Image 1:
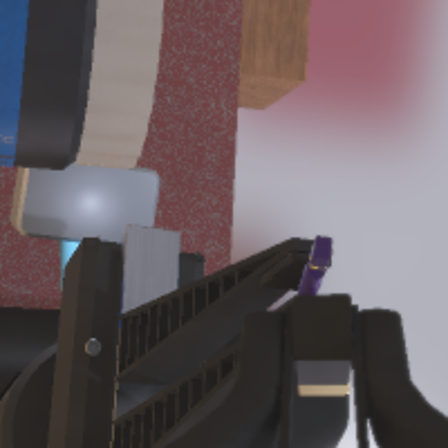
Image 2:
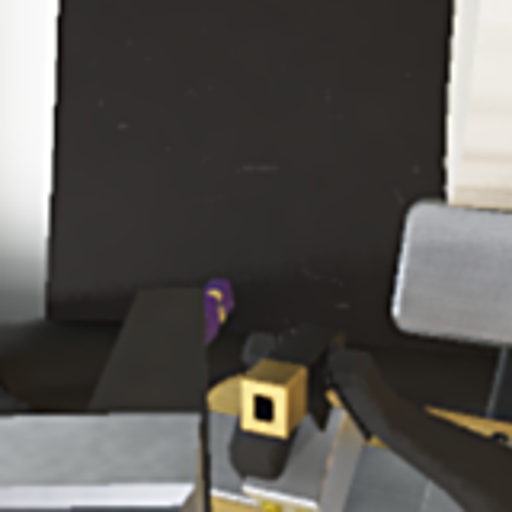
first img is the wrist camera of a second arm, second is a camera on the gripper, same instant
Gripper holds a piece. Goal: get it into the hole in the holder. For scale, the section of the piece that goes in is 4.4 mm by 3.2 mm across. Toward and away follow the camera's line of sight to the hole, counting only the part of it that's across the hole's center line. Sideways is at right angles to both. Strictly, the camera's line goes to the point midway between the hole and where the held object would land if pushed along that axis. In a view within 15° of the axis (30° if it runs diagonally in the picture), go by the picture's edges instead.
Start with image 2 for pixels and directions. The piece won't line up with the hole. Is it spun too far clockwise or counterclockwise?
It's spun 8° too far counterclockwise.

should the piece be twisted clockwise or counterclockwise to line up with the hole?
clockwise

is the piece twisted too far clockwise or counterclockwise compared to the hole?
counterclockwise

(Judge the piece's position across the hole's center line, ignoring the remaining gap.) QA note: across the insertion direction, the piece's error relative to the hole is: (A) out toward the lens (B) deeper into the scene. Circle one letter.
A

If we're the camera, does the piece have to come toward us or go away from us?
away from us

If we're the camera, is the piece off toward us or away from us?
toward us

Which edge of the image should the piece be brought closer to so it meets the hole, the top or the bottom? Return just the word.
bottom

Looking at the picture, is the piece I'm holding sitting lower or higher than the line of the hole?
higher

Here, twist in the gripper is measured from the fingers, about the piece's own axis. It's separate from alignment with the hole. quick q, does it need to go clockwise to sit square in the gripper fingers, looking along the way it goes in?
yes

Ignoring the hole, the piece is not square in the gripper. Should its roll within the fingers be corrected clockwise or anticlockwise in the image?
Clockwise

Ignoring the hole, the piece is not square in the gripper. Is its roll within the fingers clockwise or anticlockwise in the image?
Anticlockwise

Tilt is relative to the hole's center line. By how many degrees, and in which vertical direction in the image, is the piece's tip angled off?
6° up
